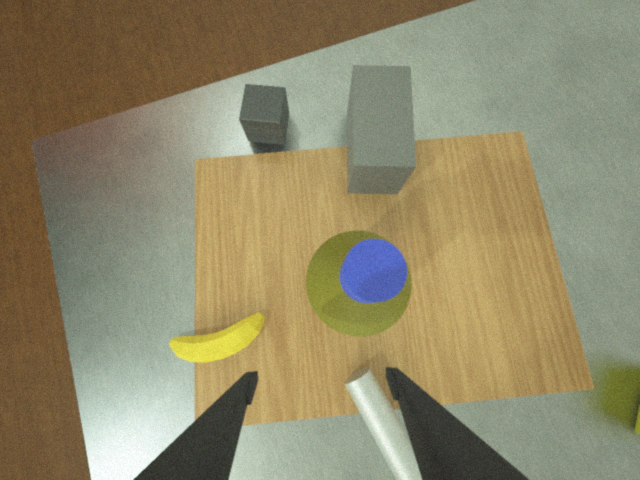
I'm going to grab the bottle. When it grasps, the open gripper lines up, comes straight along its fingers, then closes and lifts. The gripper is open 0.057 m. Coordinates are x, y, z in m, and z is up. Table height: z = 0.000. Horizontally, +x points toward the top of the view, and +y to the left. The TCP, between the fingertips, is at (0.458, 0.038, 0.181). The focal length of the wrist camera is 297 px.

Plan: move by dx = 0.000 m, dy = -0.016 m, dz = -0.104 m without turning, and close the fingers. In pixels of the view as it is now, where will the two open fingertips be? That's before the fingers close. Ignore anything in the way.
(305, 346) and (377, 344)

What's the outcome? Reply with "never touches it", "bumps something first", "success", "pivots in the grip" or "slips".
never touches it

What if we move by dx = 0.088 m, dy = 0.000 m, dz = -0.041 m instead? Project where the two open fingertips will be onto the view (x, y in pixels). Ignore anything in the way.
(277, 216) and (364, 214)

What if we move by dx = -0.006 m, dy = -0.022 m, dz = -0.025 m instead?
(308, 376) and (416, 373)

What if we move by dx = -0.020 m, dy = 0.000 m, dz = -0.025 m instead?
(266, 405) and (376, 402)
